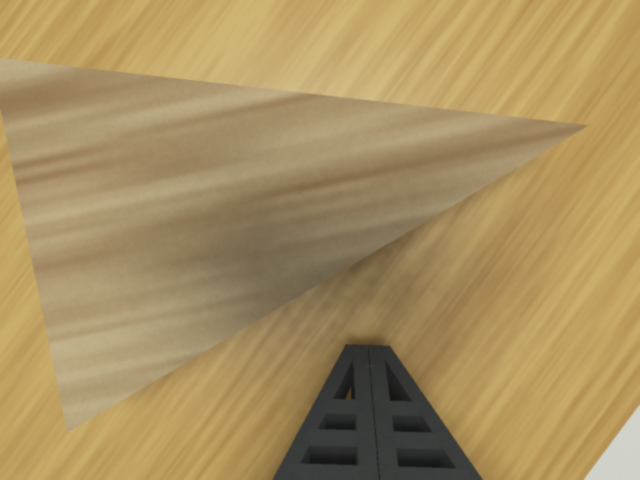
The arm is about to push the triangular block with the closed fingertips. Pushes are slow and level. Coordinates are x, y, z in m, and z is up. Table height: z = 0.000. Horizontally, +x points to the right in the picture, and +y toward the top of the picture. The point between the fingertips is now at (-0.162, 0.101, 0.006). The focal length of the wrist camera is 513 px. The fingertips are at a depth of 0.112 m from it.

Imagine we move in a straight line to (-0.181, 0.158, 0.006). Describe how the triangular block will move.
It slides, and turns counterclockwise by about 45° (seen from above).

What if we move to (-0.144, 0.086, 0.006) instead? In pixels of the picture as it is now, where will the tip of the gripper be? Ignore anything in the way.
(449, 422)

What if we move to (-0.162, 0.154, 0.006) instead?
(366, 114)

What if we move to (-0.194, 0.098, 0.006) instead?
(222, 369)

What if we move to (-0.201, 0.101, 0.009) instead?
(184, 360)
